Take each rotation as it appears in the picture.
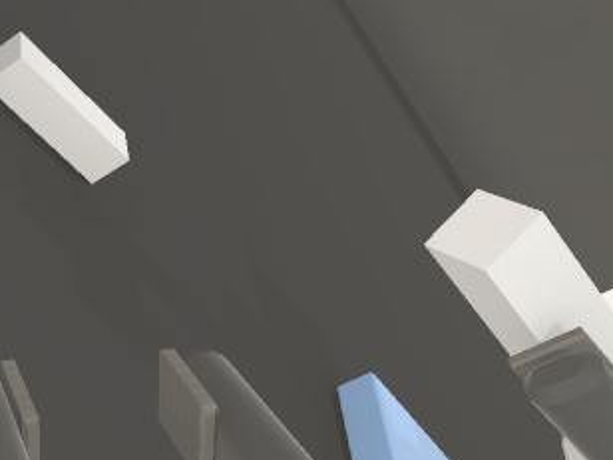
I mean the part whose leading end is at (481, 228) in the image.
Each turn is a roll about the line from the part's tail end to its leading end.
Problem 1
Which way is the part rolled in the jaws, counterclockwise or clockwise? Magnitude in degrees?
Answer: 31 degrees counterclockwise
